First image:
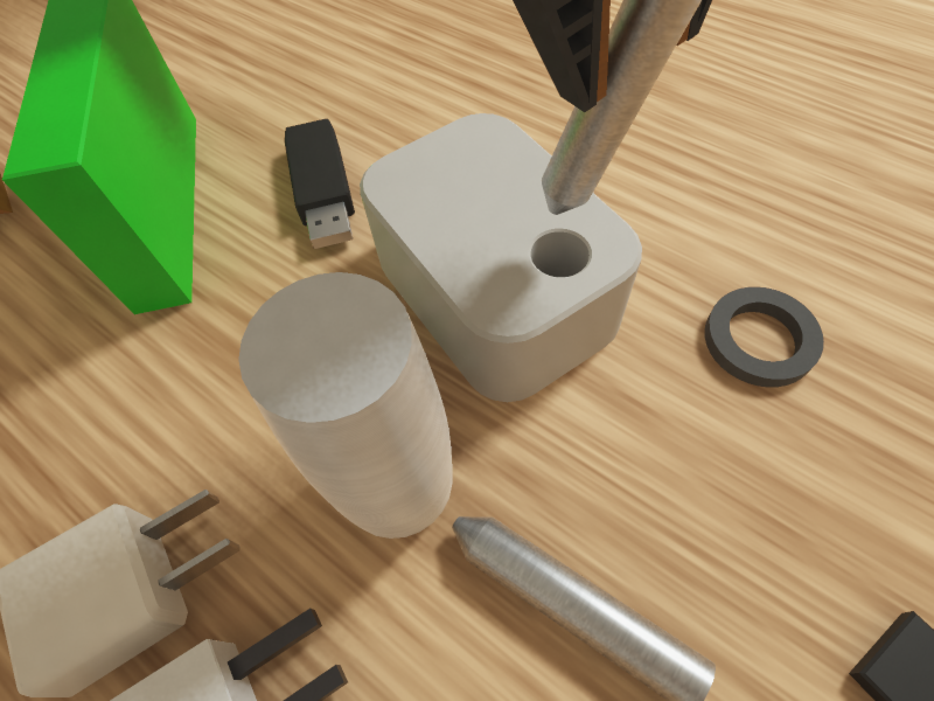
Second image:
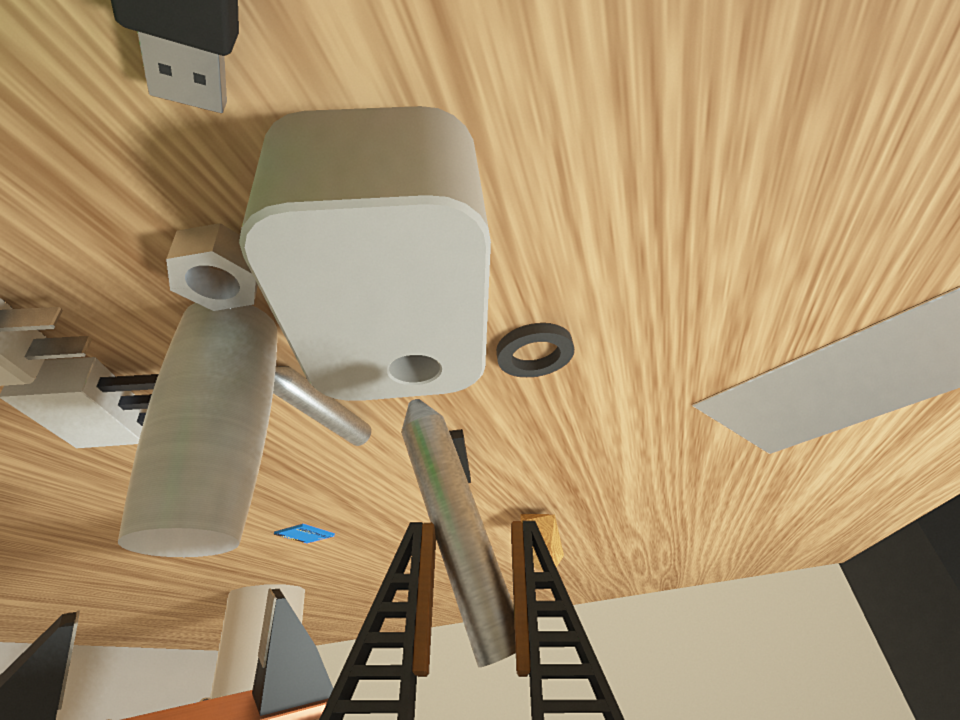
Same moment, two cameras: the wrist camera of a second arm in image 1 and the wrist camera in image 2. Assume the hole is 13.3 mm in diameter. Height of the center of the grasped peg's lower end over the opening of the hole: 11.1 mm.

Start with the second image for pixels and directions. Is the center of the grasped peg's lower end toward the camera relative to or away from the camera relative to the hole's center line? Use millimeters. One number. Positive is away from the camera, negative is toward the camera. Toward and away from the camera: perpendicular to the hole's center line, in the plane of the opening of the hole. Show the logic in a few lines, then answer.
The second image: tip at [414, 401], hole at [414, 370]
The first image: tip at [554, 209], hole at [560, 252]
Let g be the gap along the axis, d the offset away from the second image's camera, and s the offset to the right in the second image
s ≈ -0.3 mm
In the second image it looks 7.5 mm out along the axis: 0.83 g + 0.55 d = 7.5
In the first image it looks 8.8 mm out along the axis: 0.64 g - 0.59 d + 0.5 s = 8.8
Solving: g = 11.1 mm, d = -3.1 mm
So: -3.1

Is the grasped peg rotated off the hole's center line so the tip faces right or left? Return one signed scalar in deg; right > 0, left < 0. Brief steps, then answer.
Tip at [414, 401]
50 mm back along its center line: [490, 619]
If it were straight, that would be at [422, 636]
The difference has a component of 71.2 px right
At about 5.19 px/mm, that's 71.2 / 5.19 = 13.7 mm
Its back end leans asin(13.7 / 50) = 16° that way, so its tip points left
So: -16

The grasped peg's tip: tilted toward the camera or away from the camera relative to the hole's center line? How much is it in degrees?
7° toward

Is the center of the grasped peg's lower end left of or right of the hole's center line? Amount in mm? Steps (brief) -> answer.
Tip at [414, 401], hole at [414, 370]
Gap along the axis ≈ 11.1 mm
Pushed straight in, it lands at [413, 363]
Its miss has a component of 1.3 px left
Scale that way ≈ 3.91 px/mm
Offset = 1.3 / 3.91 = 0.3 mm
So: 0.3 mm left
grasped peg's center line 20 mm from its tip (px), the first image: [593, 132]
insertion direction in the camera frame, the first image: [0.05, 0.50, 0.87]
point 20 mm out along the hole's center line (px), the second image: [417, 440]
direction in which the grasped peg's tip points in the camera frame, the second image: [-0.36, -0.84, 0.41]
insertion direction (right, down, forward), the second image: [-0.10, -0.82, 0.56]
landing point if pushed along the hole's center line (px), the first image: [550, 243]

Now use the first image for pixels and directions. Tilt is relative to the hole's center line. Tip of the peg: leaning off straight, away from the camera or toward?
Toward

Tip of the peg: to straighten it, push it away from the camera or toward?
Away

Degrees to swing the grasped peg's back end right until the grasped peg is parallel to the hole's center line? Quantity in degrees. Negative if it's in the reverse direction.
-16

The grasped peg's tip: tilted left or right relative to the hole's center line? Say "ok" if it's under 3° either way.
left
